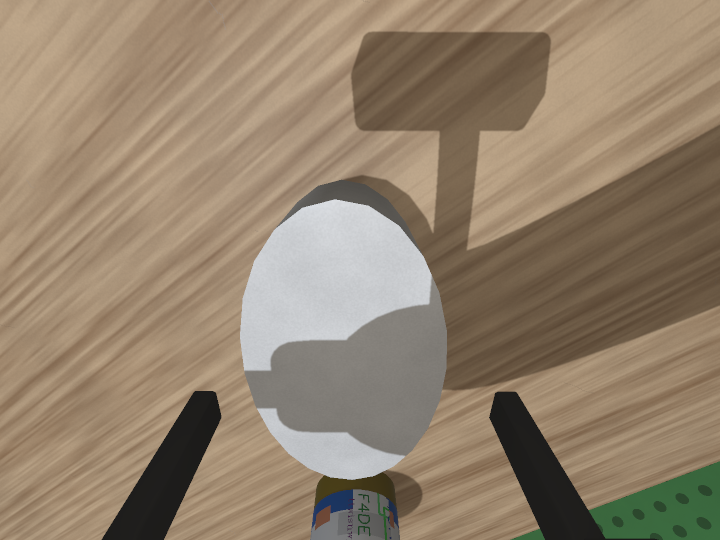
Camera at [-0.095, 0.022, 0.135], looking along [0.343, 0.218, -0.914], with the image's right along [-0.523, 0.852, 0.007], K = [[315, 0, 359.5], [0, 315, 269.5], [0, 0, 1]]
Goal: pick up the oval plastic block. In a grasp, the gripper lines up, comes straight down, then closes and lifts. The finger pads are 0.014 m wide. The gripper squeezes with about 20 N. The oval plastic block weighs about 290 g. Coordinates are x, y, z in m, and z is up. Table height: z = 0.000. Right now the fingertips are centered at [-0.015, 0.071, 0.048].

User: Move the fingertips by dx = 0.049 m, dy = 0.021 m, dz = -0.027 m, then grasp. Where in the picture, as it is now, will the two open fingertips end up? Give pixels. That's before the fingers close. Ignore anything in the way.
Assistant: [243, 438] and [439, 438]

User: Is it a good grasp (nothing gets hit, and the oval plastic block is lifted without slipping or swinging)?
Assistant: No.

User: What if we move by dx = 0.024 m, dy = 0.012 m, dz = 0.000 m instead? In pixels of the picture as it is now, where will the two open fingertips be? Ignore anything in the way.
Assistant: [225, 453] and [475, 453]

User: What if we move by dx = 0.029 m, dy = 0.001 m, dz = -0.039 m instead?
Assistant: [229, 381] and [426, 381]
